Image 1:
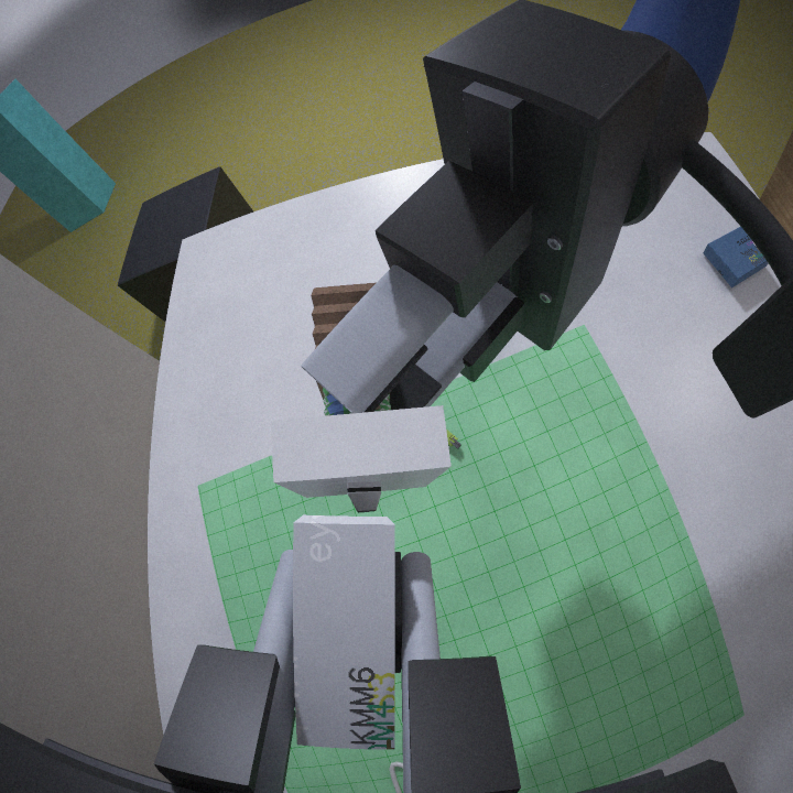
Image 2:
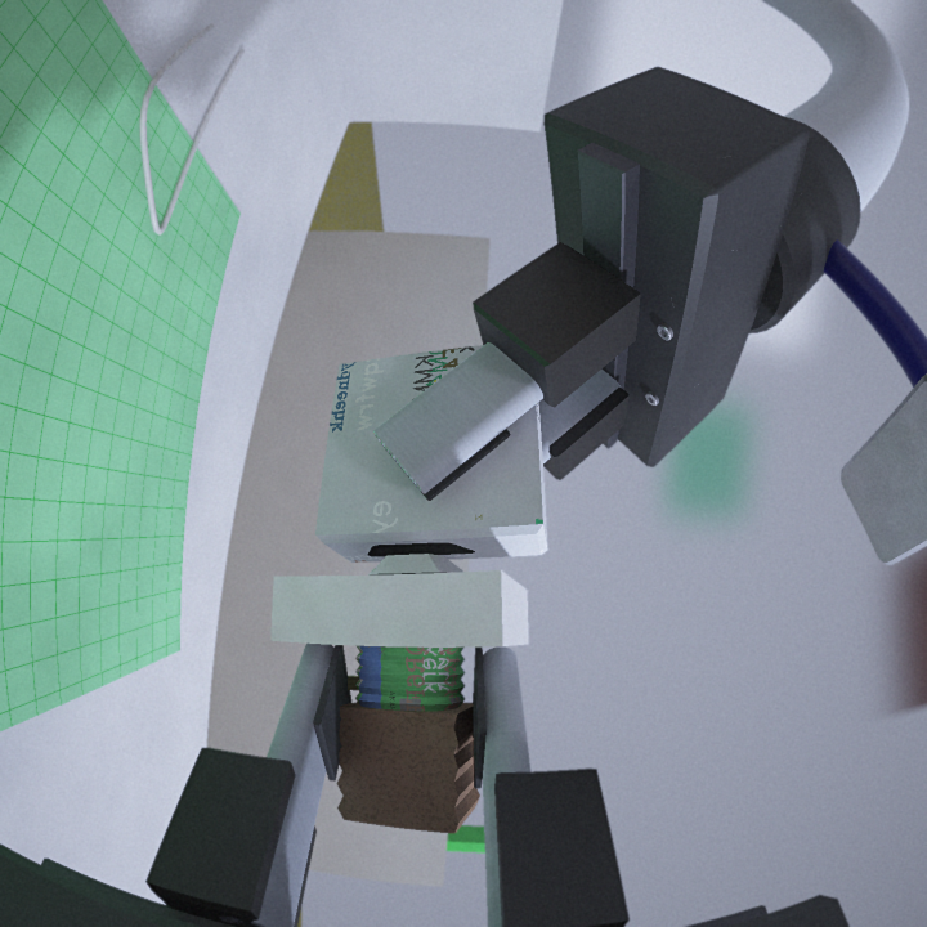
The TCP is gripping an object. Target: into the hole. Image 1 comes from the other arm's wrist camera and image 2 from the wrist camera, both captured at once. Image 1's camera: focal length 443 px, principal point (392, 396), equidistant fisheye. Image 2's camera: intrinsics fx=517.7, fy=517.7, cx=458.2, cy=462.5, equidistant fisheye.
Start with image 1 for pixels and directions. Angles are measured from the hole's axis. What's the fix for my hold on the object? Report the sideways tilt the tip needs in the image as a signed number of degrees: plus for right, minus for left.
-6.0°
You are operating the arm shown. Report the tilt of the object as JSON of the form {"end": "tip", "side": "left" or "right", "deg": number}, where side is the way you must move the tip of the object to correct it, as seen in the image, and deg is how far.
{"end": "tip", "side": "left", "deg": 6.0}
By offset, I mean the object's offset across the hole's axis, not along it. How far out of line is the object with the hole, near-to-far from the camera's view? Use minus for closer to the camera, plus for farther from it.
+0.6 mm
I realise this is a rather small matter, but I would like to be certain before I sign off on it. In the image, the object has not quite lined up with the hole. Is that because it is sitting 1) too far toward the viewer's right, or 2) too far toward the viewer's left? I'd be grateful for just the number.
1
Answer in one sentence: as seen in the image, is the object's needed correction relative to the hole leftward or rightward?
Its needed correction is leftward.
